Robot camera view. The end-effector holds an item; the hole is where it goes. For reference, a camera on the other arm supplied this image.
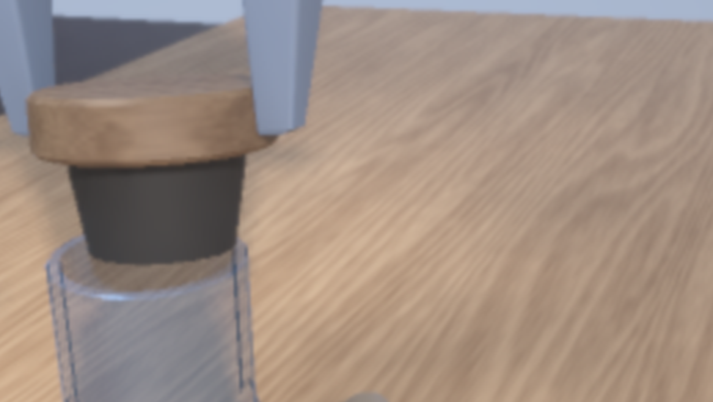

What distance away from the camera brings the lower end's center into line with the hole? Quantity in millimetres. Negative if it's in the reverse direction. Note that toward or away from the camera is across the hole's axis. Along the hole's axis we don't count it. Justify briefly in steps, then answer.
Lower end at [162, 247], hole at [147, 255]
Gap along the axis ≈ 2.2 mm
Pushed straight in, it lands at [163, 258]
Its miss has a component of 3.9 px nearer to the camera
Scale that way ≈ 2.03 px/mm
Offset = 3.9 / 2.03 = 1.9 mm
So: +1.9
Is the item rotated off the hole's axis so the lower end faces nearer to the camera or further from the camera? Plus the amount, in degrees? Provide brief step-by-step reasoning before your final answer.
If it were straight, the item would be seen about 68° from end-on
It's seen about 77° from end-on
Its tail end leans 77 - 68 = 9° further from the camera, so its lower end points nearer to the camera
So: 9° nearer
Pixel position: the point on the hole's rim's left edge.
[58, 263]
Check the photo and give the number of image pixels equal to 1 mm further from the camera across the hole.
2.0
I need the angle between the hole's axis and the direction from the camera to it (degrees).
68
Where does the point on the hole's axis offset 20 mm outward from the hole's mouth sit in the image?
[137, 152]
